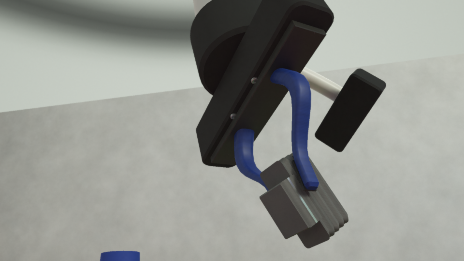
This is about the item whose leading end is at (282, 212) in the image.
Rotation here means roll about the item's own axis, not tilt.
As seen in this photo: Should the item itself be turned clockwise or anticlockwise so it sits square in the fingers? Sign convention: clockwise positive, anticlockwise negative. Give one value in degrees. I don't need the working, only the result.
-12.5

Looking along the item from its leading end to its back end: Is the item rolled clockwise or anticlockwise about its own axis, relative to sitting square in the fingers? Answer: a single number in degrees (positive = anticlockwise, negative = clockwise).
-12.5

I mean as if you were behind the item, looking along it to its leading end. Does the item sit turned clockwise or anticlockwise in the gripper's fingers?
Anticlockwise
